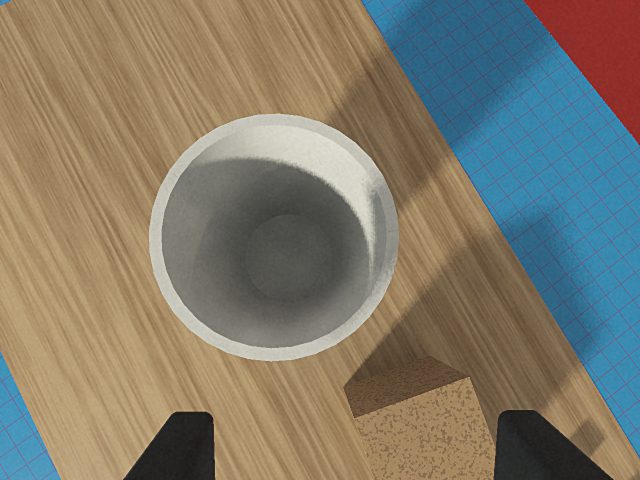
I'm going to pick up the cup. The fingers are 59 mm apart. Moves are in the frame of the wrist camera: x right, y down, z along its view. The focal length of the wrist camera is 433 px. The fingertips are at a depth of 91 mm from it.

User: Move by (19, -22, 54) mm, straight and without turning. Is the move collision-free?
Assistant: No.
